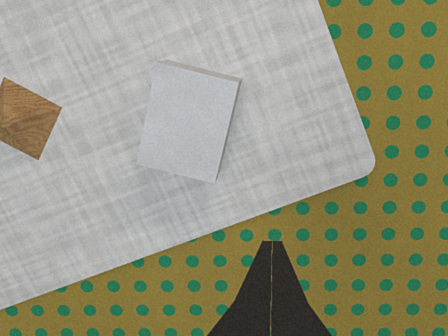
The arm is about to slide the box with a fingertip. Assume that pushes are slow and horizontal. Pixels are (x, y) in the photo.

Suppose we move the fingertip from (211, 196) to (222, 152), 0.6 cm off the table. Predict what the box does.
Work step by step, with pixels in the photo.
In the photo, it goes mostly up.
The center of mass is at (190, 120).
The push's line passes right of the center of mass.
Pushing up, right of the center of mass, turns it counterclockwise.
Answer: It slides, and turns counterclockwise by about 15° (seen from above).
